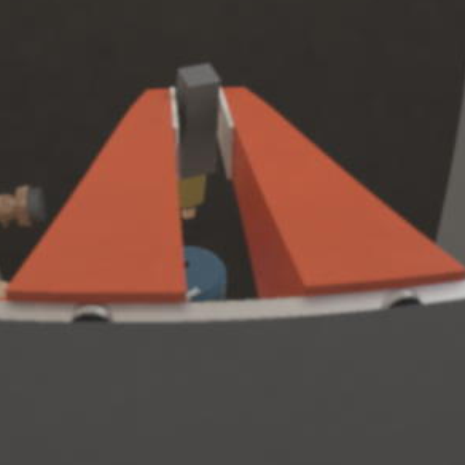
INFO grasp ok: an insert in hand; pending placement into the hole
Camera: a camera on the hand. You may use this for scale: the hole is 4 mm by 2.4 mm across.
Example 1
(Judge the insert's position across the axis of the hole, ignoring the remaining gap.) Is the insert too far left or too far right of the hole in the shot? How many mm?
Right, 1 mm
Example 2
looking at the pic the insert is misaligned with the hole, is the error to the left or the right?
to the right
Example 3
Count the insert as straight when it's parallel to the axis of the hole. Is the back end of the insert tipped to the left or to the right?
right
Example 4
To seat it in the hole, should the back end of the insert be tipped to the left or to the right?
left
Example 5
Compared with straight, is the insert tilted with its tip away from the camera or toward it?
It's tilted with its tip away from the camera.
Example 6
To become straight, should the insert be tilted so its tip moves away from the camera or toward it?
It should be tilted so its tip moves toward the camera.
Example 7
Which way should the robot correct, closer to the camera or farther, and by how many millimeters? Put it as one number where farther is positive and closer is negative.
+2 mm
